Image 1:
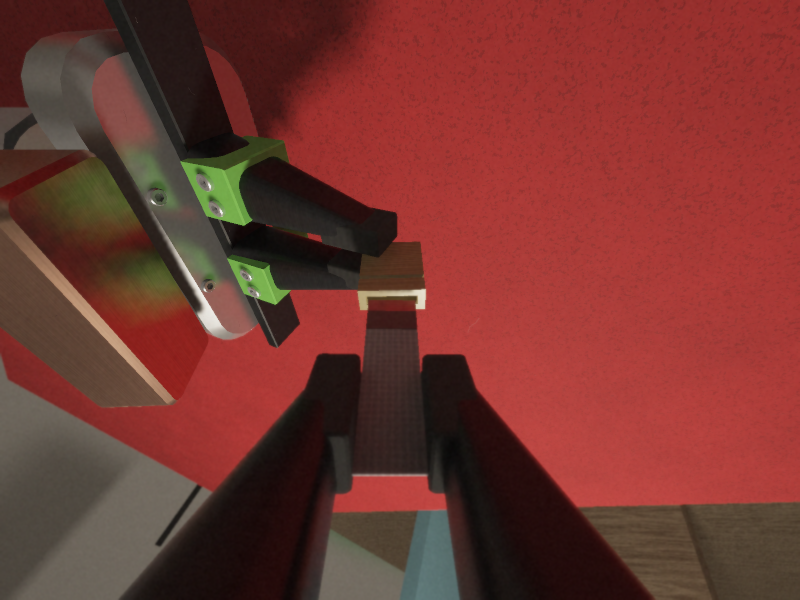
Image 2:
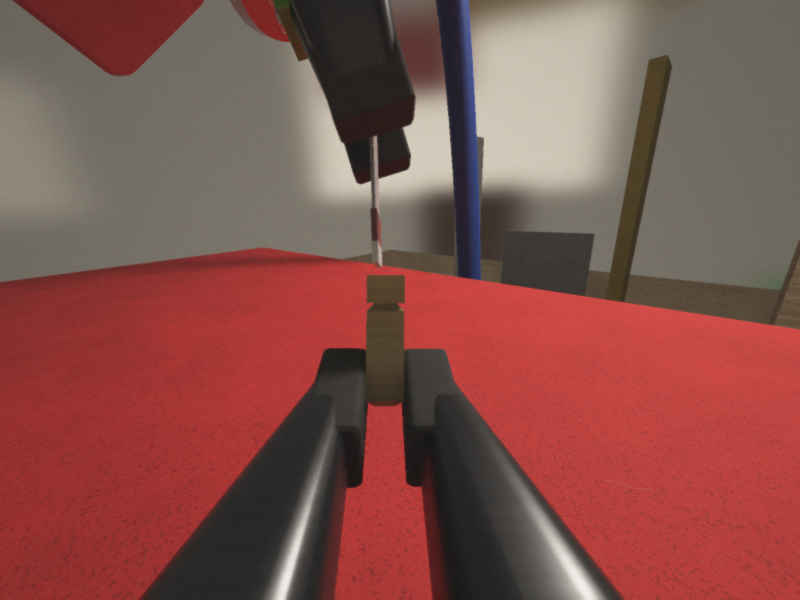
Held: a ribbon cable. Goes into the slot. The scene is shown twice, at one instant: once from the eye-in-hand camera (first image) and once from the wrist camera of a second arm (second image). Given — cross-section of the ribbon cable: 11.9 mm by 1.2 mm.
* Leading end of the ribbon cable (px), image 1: (391, 301)
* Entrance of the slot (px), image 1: (392, 300)
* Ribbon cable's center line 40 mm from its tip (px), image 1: (390, 465)
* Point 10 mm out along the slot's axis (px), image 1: (391, 328)
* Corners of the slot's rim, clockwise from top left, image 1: (366, 297), (416, 296), (416, 302), (367, 304)
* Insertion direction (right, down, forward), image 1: [-0.01, -0.70, 0.72]
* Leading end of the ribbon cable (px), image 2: (377, 265)
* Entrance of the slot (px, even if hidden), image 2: (385, 277)
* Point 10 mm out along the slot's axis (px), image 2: (386, 228)
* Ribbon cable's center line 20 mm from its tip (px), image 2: (374, 165)
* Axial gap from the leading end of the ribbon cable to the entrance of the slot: 2.5 mm
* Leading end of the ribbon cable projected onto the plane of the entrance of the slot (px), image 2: (377, 277)
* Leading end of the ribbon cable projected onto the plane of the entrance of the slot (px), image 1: (392, 295)

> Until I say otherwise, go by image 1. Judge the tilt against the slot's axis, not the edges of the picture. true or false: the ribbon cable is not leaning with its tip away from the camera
false

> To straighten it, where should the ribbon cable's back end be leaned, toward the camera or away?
It should be leaned away from the camera.

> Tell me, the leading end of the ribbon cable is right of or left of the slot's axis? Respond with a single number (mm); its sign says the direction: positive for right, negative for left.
0.0

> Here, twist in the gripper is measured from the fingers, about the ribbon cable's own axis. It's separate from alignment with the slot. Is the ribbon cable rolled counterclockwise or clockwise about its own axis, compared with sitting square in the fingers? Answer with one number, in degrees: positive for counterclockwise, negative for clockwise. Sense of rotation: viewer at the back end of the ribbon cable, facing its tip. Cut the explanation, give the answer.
0

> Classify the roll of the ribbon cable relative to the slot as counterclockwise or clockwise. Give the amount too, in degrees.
Clockwise, 2 degrees

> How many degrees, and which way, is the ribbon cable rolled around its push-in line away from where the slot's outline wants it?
2° clockwise.

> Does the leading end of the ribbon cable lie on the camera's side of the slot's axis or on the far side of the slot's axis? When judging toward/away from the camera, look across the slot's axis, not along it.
Camera's side

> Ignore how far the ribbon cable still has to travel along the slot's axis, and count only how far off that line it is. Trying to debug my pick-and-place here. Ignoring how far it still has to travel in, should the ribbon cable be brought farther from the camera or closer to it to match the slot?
Farther

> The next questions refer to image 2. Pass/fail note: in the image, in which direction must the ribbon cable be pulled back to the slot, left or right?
Right

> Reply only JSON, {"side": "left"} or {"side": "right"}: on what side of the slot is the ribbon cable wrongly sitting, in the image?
{"side": "left"}
